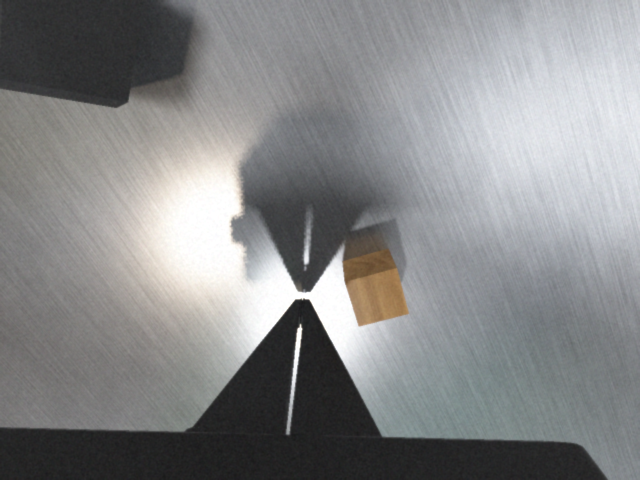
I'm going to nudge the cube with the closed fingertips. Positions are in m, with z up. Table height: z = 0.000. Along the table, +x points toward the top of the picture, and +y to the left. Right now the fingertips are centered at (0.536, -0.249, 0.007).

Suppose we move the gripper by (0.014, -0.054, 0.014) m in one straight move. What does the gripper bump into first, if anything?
The cube

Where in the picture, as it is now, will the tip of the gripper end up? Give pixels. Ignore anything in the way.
(431, 290)

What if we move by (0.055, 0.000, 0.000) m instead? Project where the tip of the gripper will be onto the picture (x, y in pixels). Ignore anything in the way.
(300, 183)
